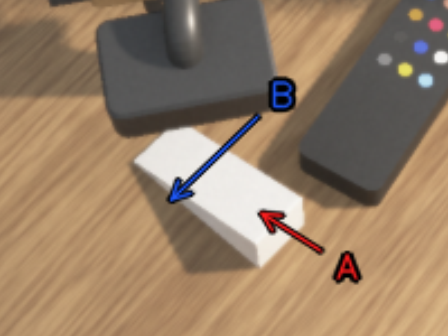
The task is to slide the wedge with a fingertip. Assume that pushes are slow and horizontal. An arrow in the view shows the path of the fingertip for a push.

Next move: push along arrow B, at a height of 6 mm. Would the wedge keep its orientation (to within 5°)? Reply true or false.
false
